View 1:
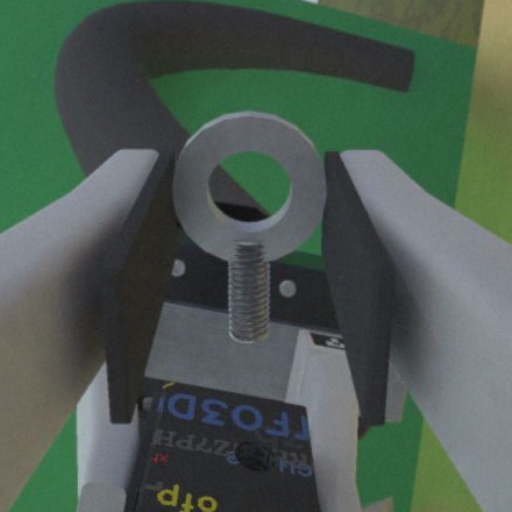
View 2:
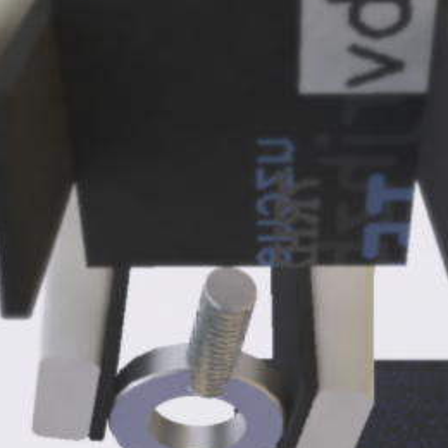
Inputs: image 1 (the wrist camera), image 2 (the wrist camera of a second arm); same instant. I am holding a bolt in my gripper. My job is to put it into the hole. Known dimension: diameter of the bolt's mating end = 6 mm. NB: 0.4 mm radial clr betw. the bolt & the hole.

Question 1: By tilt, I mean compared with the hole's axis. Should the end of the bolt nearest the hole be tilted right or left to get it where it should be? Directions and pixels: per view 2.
left
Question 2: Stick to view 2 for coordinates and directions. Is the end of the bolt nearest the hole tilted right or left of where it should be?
right
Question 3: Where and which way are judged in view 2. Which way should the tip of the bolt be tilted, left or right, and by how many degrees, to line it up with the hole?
Left, 11 degrees
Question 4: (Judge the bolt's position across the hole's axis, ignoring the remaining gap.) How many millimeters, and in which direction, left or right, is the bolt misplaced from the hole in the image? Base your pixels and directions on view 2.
5.2 mm, left
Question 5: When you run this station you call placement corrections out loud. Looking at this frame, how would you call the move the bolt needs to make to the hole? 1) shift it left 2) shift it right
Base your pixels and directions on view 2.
2
